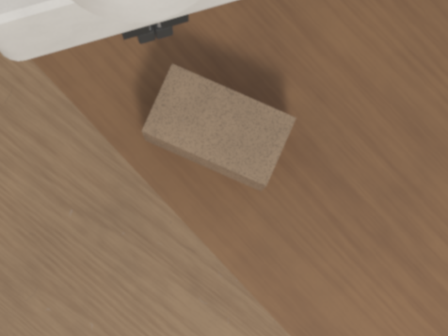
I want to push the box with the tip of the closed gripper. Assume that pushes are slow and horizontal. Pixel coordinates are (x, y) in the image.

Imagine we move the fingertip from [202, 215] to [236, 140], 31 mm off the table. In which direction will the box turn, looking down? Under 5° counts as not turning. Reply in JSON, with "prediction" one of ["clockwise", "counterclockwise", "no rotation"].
{"prediction": "counterclockwise"}
